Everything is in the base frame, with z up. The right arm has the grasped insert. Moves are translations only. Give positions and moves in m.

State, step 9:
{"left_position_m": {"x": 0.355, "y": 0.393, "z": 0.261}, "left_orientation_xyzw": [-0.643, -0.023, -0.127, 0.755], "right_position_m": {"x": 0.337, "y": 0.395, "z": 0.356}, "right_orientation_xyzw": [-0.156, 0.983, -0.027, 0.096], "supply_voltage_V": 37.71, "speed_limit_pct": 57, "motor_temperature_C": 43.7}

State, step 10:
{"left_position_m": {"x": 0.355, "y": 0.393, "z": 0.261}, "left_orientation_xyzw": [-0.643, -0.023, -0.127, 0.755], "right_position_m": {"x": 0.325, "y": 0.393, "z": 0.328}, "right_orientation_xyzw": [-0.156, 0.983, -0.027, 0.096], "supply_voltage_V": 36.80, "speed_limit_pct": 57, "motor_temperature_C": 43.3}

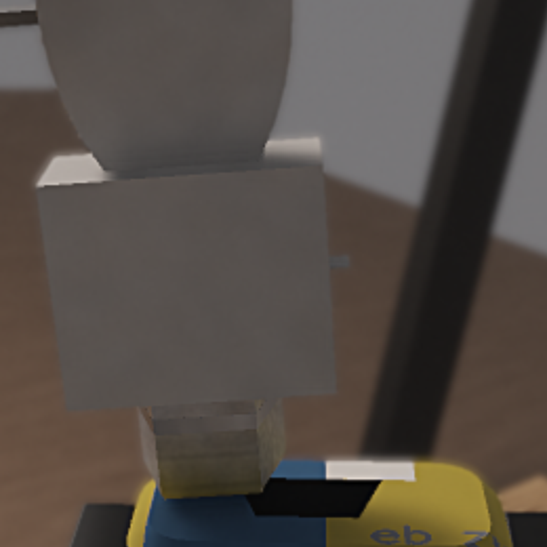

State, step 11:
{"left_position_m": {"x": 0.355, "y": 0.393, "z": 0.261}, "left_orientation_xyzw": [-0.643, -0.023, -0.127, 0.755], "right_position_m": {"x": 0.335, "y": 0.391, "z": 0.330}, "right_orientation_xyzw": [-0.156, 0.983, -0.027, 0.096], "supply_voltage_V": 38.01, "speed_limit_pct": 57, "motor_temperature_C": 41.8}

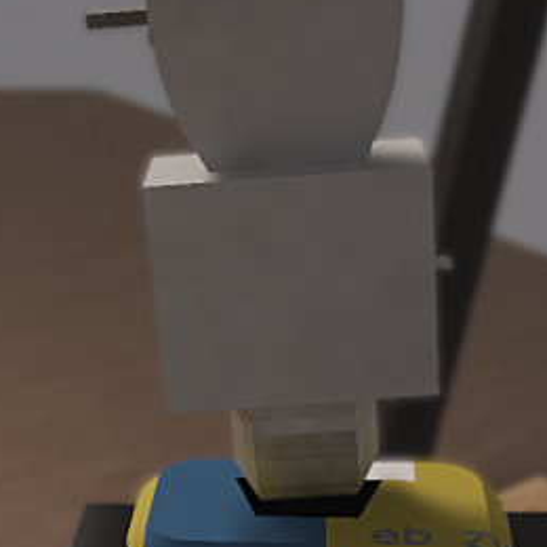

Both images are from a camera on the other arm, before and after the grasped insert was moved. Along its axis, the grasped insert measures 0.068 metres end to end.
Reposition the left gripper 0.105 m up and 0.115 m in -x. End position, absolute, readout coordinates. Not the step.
{"x": 0.240, "y": 0.393, "z": 0.366}
